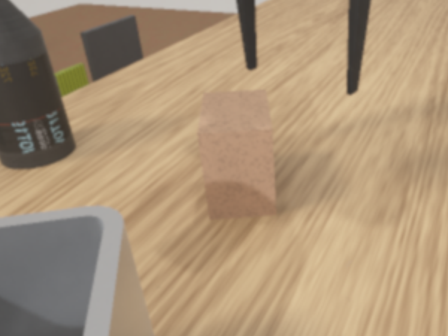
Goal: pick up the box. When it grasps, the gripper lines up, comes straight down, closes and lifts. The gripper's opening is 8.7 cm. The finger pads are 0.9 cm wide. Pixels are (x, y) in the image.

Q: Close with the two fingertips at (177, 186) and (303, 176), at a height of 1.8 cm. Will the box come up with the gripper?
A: Yes
